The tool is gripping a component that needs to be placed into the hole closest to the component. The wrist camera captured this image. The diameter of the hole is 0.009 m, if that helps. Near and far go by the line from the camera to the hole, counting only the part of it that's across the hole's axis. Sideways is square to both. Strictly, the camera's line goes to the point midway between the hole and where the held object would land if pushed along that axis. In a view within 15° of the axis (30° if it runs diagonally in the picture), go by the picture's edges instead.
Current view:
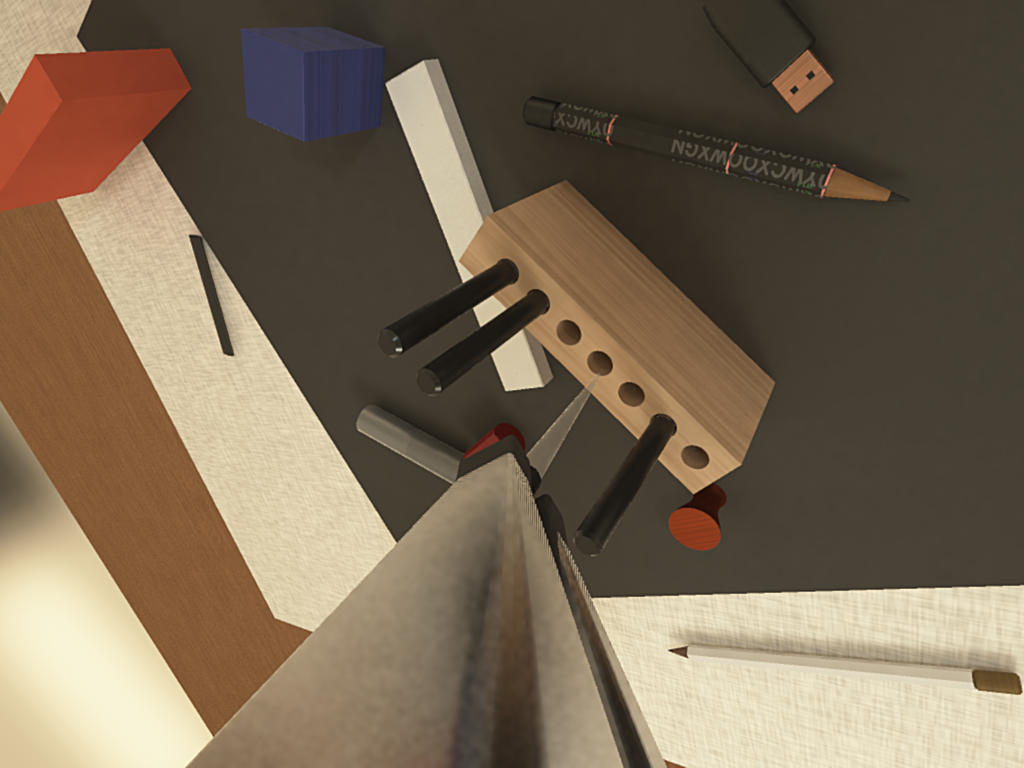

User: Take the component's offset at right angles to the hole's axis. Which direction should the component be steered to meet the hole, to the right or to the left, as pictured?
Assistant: It should be steered to the left.
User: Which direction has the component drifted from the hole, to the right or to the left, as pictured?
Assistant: It has drifted to the right.
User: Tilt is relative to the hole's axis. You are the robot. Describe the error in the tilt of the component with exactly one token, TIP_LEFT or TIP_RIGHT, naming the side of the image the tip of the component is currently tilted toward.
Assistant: TIP_LEFT
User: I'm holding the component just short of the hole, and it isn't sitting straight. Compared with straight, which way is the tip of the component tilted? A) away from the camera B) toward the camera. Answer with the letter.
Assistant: A
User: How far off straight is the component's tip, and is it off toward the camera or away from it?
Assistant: 3°, away from the camera
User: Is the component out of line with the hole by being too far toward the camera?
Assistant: Yes
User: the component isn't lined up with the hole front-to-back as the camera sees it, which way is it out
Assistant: forward, toward the camera
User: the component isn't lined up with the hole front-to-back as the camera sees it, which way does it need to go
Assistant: back, away from the camera
